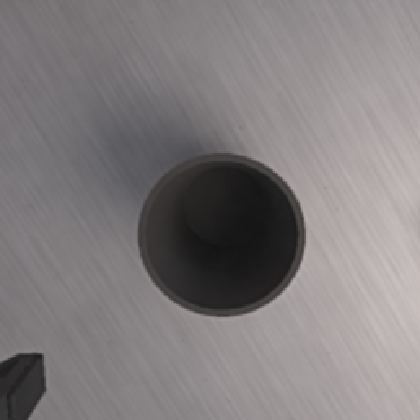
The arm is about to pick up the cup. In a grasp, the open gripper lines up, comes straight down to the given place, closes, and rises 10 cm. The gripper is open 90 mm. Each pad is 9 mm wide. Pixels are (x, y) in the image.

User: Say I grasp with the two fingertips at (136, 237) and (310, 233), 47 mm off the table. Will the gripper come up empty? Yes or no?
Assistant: No
